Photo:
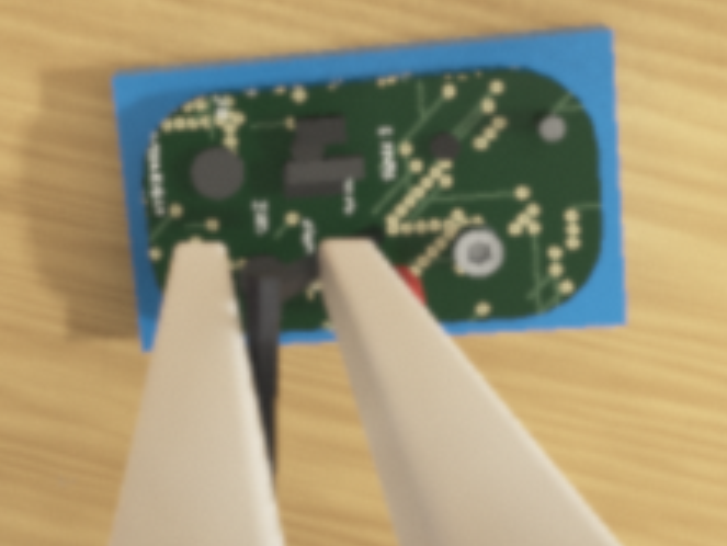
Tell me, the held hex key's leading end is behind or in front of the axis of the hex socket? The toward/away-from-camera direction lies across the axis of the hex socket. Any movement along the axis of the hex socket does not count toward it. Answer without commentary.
in front
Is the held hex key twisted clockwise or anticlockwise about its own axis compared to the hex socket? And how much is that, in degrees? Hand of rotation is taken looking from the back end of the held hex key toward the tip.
Unclear from this view: probably between 32 degrees clockwise and 3 degrees anticlockwise. I'd look again from closer, or from another side.
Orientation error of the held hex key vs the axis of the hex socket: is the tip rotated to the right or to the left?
right
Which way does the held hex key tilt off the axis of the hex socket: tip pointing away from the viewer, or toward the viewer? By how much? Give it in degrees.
13 degrees away
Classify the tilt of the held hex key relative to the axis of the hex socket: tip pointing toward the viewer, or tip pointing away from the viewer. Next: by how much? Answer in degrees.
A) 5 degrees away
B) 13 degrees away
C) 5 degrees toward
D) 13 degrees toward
B
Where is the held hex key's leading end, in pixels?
x=374, y=235
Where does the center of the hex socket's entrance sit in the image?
x=478, y=253
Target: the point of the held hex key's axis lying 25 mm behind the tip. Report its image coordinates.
x=349, y=248
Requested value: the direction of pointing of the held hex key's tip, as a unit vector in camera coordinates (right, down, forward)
[0.35, -0.01, 0.94]
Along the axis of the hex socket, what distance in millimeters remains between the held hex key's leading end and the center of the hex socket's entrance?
6.3 mm
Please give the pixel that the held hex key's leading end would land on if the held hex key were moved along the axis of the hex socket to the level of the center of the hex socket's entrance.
x=372, y=223
